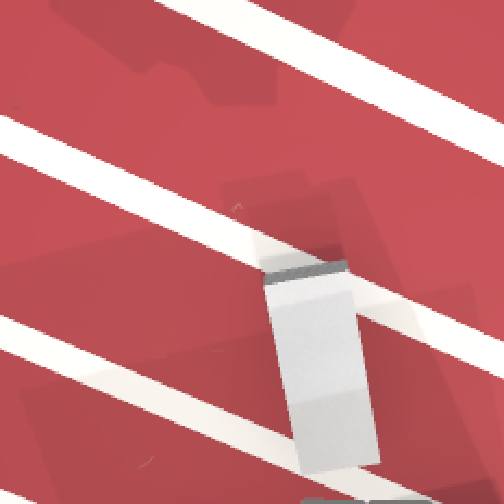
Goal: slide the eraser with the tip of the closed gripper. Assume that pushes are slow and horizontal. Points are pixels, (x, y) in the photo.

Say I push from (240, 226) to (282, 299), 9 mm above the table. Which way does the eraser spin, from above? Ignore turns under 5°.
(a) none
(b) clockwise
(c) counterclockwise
a
